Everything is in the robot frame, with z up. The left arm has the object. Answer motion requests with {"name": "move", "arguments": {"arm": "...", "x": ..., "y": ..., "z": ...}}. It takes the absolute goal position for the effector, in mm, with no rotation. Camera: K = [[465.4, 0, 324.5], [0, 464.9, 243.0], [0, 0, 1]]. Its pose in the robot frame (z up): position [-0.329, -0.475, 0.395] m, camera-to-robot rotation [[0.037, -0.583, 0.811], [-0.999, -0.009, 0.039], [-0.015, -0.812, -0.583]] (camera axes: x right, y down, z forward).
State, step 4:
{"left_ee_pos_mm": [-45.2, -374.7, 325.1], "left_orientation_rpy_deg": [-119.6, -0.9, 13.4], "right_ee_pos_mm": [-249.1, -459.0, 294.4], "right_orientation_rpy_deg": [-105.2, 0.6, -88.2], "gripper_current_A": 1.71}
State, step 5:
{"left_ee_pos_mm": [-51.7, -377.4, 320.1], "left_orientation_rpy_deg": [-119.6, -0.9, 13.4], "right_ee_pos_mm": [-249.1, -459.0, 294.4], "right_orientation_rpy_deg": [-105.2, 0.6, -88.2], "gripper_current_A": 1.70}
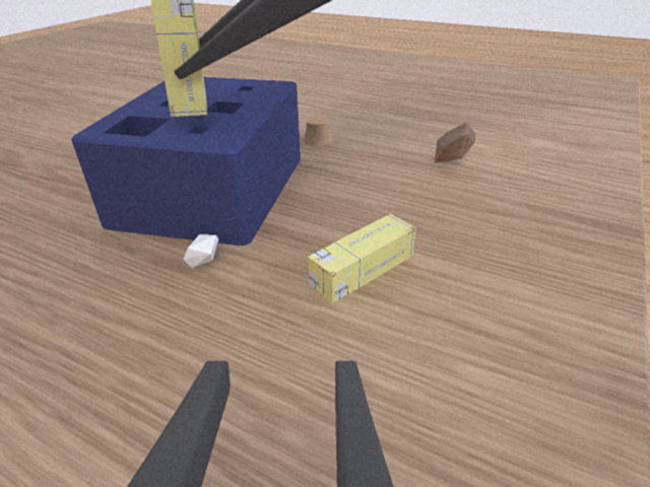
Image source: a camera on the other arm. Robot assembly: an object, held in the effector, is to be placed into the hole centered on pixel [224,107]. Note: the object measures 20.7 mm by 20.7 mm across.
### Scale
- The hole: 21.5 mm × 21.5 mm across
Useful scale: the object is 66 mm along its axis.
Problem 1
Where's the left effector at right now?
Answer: [-51.7, -377.4, 320.1]

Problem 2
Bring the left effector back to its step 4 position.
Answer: {"name": "move", "arguments": {"arm": "left", "x": -45.2, "y": -374.7, "z": 325.1}}

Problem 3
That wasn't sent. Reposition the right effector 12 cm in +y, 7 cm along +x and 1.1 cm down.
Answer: {"name": "move", "arguments": {"arm": "right", "x": -179.1, "y": -339.0, "z": 283.4}}
